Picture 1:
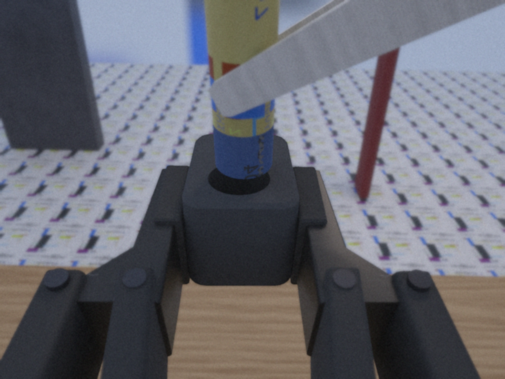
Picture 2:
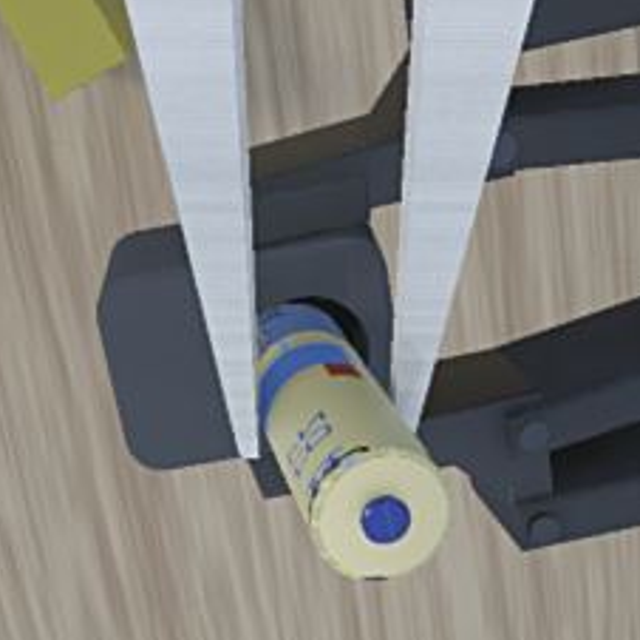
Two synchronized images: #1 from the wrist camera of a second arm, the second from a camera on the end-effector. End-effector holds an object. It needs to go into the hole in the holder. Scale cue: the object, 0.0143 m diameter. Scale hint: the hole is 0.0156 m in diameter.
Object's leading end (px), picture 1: (243, 162)
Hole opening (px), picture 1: (239, 177)
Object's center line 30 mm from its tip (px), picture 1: (242, 42)
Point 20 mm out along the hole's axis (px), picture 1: (239, 100)
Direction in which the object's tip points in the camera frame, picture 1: [0.00, 0.76, 0.65]
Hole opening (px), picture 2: (311, 352)
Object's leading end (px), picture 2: (290, 355)
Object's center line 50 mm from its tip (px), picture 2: (384, 517)
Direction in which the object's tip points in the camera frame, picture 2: [-0.19, -0.36, 0.91]
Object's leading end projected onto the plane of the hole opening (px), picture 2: (289, 348)
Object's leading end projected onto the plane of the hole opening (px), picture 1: (243, 172)

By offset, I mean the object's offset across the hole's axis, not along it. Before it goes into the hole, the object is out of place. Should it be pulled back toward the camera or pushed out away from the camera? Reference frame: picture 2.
Pushed out

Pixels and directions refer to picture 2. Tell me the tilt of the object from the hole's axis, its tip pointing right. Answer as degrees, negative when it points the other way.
-8

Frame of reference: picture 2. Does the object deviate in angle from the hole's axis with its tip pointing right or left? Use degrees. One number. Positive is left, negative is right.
8

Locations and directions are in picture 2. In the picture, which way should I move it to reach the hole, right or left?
right

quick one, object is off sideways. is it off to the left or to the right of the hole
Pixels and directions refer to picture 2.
to the left

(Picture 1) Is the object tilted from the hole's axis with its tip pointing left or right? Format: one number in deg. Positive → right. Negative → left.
1
